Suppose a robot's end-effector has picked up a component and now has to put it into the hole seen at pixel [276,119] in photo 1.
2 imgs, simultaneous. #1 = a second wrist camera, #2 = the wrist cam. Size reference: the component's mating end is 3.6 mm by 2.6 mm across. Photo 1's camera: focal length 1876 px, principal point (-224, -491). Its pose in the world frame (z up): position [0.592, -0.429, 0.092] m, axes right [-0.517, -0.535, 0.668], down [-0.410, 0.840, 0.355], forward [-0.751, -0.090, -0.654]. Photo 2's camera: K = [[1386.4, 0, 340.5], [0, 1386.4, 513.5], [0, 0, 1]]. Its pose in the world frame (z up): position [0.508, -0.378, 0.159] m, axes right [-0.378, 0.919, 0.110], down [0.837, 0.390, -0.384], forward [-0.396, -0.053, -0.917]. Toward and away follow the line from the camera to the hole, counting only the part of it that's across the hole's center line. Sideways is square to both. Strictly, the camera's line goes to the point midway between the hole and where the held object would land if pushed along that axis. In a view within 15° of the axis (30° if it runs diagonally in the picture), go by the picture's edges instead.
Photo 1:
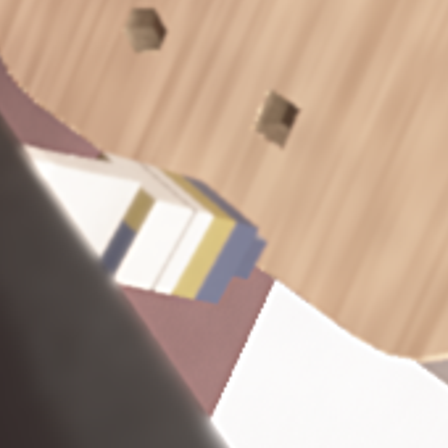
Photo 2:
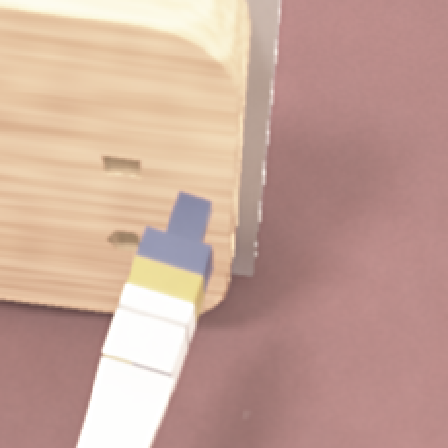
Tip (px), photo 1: (247, 251)
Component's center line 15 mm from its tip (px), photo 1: (139, 223)
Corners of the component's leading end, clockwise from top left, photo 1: (246, 222), (269, 242), (248, 279), (225, 259)
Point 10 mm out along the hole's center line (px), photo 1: (220, 132)
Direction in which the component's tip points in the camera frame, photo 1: [0.71, 0.38, 0.59]
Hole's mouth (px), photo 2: (122, 166)
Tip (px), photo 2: (196, 200)
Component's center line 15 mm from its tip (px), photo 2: (151, 333)
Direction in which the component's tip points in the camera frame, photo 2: [0.28, -0.94, 0.19]
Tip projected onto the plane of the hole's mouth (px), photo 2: (203, 150)
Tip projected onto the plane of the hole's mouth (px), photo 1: (282, 238)

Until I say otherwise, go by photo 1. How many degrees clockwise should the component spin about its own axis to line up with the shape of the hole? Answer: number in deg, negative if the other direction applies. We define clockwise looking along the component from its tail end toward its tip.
0.0

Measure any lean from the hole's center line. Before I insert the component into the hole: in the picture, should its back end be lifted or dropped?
Dropped

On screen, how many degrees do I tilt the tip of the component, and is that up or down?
17.0°, up

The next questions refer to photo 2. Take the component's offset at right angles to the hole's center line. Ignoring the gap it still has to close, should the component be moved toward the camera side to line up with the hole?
No

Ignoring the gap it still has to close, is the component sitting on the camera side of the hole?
Yes
